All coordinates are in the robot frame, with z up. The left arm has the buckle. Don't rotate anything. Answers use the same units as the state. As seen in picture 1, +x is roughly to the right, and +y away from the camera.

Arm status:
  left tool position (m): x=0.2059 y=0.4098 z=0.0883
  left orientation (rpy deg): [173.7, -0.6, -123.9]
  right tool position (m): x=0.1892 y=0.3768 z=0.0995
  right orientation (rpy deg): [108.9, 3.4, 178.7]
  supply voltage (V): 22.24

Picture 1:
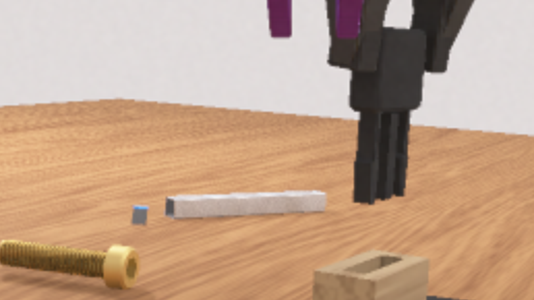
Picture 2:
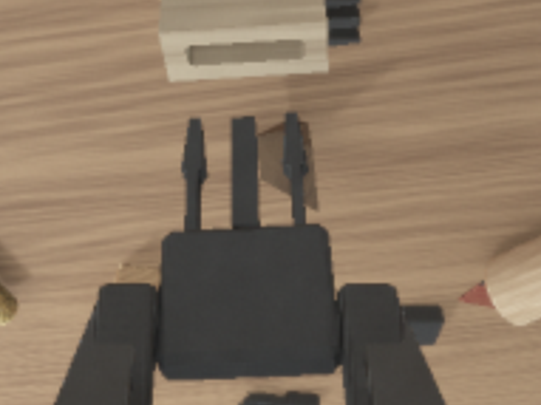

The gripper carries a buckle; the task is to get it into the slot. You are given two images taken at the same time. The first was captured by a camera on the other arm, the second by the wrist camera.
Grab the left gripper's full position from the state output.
x=0.2059 y=0.4098 z=0.0883
